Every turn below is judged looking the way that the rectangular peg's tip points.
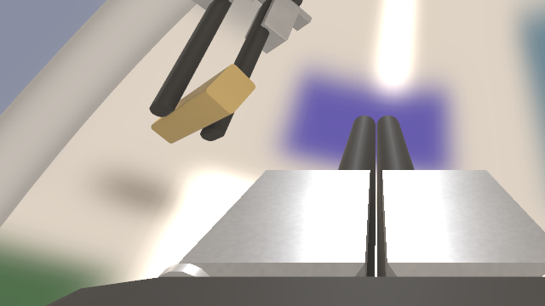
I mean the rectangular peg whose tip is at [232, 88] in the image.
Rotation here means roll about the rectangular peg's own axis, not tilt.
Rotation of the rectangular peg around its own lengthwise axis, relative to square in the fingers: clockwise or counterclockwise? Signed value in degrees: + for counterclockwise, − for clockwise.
15
